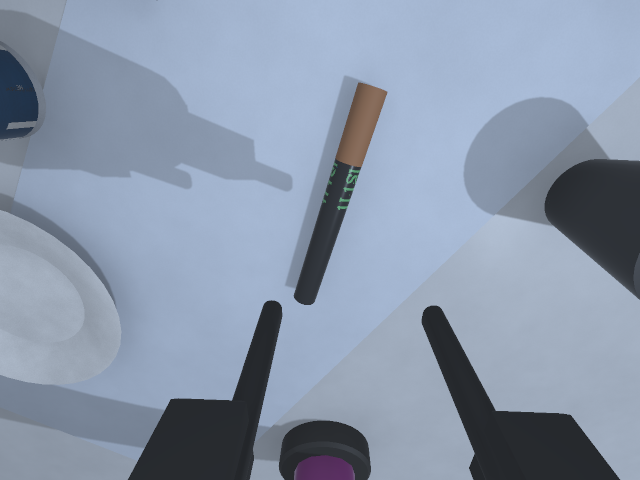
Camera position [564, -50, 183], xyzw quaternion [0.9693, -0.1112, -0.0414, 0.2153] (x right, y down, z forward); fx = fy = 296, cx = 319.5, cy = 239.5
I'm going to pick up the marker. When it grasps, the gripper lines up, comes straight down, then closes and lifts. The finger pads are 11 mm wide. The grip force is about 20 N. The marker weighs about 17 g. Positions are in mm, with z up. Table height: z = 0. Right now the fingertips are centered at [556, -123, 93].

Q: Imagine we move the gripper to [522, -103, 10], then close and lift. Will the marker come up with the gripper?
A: No.

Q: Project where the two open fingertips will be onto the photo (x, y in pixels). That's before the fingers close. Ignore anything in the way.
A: [240, 208] and [324, 210]
